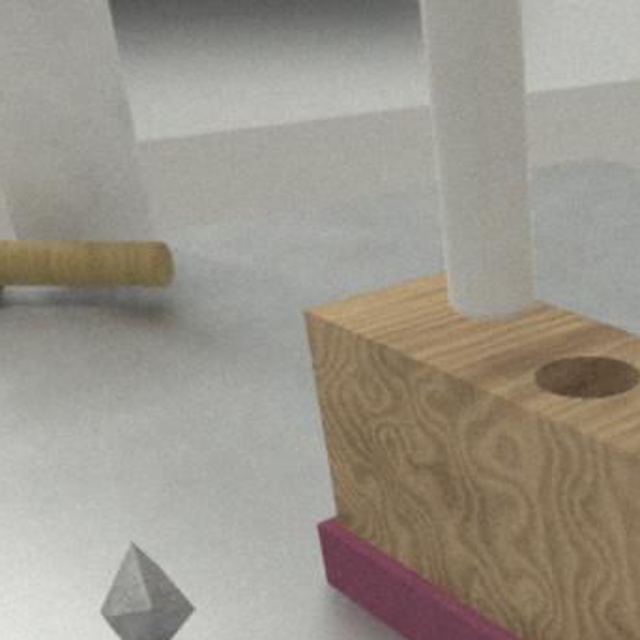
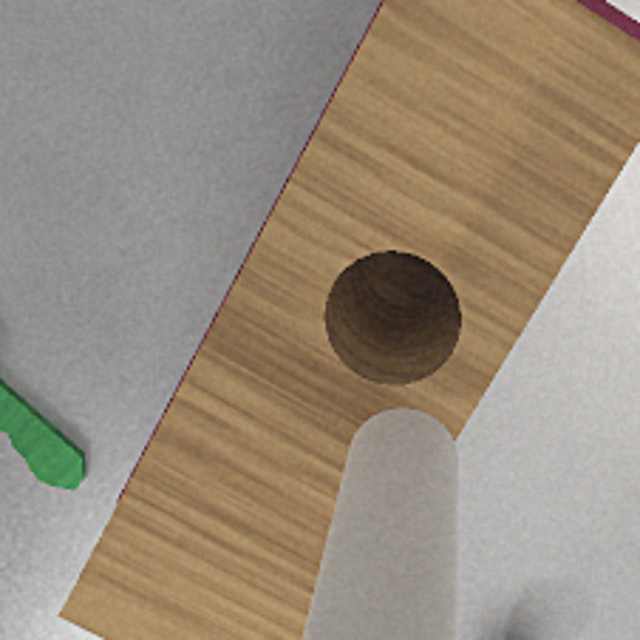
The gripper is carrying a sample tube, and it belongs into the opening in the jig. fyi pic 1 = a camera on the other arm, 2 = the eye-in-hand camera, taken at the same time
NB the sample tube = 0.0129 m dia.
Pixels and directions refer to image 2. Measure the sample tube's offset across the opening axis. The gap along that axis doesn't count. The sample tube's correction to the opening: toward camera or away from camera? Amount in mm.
Toward camera, 13.3 mm.
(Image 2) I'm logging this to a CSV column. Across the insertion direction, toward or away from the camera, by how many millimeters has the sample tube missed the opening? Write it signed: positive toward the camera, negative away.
-13.3
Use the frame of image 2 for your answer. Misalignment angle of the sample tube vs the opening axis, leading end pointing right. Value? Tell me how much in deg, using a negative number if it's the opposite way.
-1.2
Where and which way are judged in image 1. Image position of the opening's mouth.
(588, 376)
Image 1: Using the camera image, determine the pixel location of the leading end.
(493, 305)
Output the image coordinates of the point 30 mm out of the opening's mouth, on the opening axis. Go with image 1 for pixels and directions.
(585, 172)
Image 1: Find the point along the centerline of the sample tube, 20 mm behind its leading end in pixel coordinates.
(483, 165)
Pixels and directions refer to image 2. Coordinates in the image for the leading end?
(403, 458)
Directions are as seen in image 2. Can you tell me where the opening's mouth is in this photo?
(393, 319)
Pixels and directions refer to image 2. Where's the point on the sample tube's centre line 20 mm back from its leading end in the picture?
(395, 523)
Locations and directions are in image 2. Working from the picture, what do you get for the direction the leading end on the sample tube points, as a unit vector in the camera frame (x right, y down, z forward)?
[-0.02, -0.35, 0.94]
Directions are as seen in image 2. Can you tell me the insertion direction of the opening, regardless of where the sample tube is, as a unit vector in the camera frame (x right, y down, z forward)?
[0.00, -0.35, 0.94]
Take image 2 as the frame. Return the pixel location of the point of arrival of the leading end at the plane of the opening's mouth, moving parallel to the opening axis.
(409, 430)
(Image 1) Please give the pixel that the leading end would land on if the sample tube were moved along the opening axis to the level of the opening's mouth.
(497, 371)
